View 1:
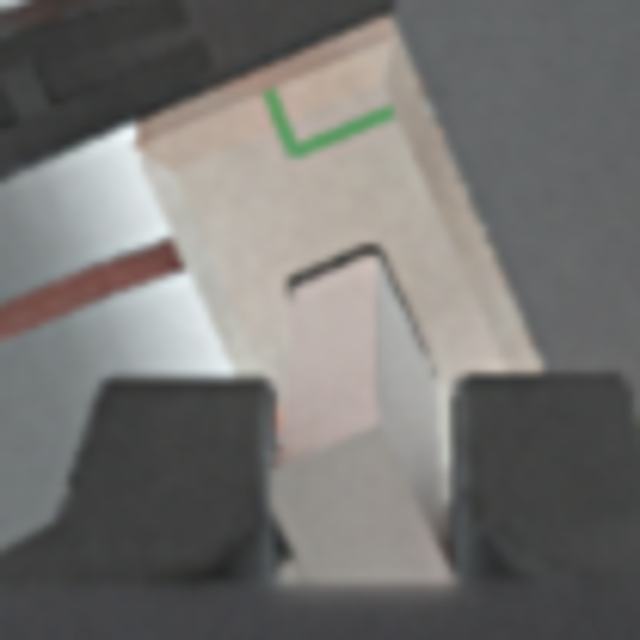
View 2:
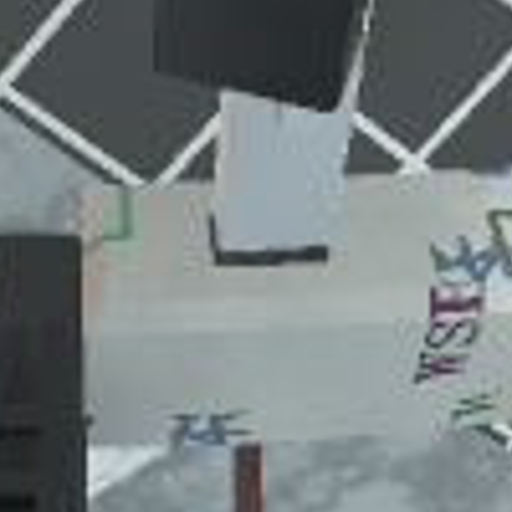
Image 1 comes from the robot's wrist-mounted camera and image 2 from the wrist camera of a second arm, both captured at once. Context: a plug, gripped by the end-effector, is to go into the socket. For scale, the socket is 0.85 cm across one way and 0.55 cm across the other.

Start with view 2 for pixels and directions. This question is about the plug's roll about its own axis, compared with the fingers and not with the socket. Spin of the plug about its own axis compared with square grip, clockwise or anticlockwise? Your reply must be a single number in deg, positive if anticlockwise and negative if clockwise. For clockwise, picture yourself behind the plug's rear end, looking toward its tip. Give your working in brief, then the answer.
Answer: Across its tip, its midline runs from (215, 228) to (325, 221)
Square in the fingers, that would run from (217, 211) to (324, 239)
So it's rolled about 24° anticlockwise
Answer: 24
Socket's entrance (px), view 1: (361, 330)
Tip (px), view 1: (364, 337)
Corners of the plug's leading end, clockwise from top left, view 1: (288, 289), (376, 250), (439, 384), (352, 422)
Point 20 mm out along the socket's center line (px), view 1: (381, 456)
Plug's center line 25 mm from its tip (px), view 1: (365, 514)
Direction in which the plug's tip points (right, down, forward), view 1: [-0.03, -0.15, 0.99]
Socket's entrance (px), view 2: (268, 237)
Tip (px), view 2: (270, 225)
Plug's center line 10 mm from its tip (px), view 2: (283, 125)
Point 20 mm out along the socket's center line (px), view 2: (293, 13)
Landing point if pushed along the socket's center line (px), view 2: (269, 236)
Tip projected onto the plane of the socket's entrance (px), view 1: (363, 330)
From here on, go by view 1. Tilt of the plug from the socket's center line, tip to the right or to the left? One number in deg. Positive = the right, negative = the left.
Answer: 3
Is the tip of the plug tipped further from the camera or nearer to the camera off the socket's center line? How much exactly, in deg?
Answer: 0°
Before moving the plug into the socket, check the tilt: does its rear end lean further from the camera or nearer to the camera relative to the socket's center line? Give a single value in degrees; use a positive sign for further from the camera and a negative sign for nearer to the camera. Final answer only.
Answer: 0
